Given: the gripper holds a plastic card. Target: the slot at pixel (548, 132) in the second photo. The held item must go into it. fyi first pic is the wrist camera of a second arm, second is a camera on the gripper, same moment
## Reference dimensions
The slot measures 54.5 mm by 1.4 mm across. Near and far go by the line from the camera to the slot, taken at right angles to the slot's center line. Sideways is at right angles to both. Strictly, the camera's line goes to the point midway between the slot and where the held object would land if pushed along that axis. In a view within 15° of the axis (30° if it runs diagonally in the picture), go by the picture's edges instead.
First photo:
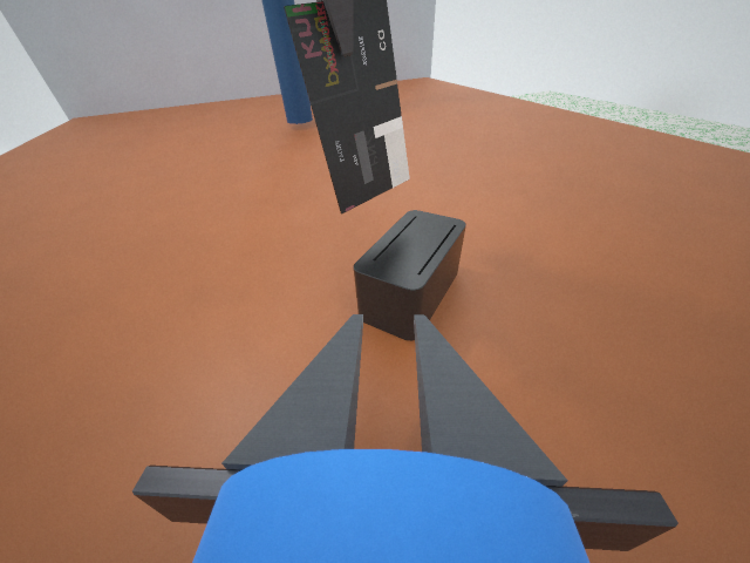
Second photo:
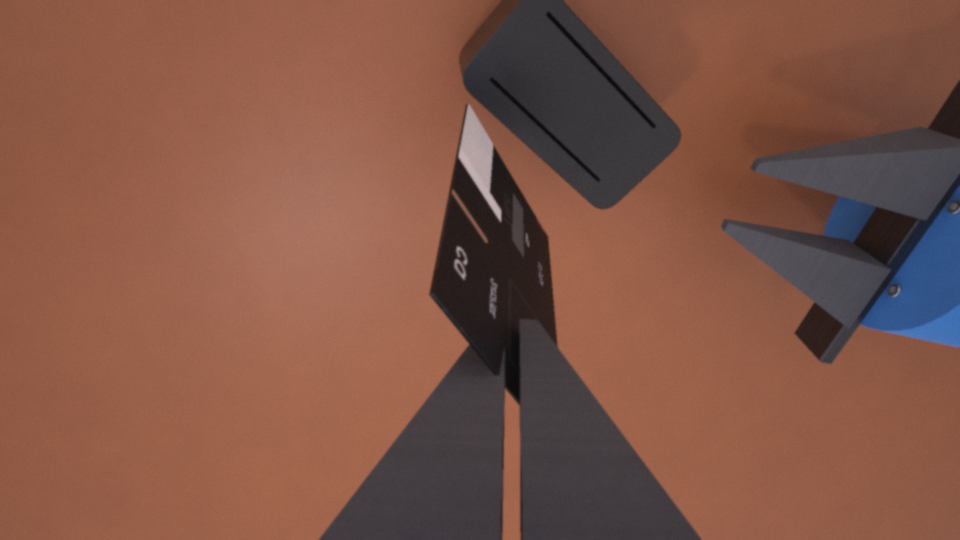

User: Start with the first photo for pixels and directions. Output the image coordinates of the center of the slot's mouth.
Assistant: (397, 236)
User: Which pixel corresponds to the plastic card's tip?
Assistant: (377, 195)
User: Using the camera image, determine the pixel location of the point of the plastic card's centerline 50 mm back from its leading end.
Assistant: (358, 97)
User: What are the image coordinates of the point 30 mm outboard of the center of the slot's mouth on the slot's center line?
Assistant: (397, 187)
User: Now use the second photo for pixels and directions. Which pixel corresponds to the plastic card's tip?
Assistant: (510, 175)
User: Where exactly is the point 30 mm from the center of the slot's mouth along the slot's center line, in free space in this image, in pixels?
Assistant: (565, 161)
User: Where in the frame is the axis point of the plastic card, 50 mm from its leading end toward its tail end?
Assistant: (508, 272)
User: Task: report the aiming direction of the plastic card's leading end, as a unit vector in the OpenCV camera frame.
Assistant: [0.06, -0.62, 0.79]
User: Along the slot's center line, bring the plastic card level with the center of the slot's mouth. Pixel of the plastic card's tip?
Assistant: (503, 155)
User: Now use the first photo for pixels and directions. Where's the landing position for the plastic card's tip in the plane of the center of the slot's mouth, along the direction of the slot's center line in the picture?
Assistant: (378, 225)
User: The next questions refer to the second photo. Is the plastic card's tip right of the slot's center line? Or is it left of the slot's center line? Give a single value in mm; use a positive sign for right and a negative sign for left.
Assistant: -17.1
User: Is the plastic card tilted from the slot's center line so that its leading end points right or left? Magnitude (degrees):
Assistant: right, 10 degrees
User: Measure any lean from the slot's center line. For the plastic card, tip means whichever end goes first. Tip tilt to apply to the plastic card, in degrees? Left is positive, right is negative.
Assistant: +10°
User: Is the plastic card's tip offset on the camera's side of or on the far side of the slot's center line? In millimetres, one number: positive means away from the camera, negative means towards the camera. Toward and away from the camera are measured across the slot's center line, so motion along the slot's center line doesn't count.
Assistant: 0.2
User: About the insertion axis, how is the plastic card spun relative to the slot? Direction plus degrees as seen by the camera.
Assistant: CW 18°
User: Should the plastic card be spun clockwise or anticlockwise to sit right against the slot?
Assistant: anticlockwise
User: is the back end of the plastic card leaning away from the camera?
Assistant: yes
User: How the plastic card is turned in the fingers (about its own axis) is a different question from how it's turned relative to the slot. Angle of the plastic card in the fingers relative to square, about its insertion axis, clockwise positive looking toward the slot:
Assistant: -28°
